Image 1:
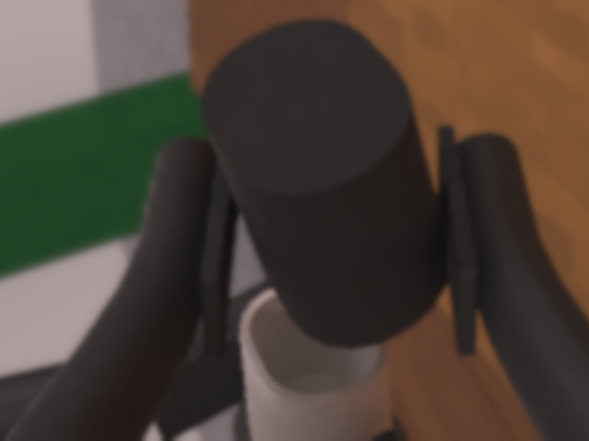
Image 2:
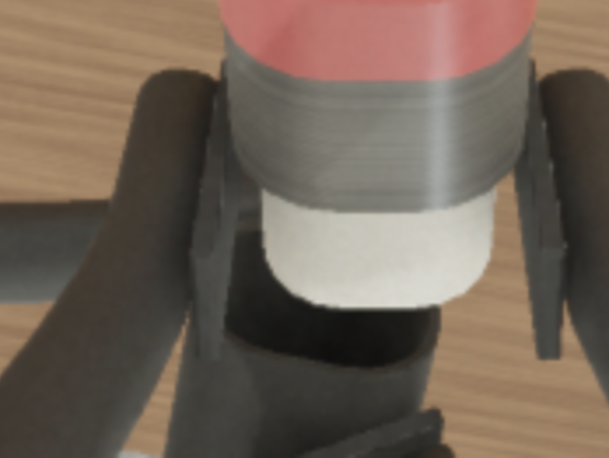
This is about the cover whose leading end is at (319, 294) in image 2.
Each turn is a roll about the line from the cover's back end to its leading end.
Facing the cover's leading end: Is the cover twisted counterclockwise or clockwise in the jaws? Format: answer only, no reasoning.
Clockwise
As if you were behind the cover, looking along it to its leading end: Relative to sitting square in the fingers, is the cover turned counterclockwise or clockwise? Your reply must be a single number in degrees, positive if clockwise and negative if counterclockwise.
-29
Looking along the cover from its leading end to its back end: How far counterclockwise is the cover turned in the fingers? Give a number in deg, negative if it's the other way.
-29
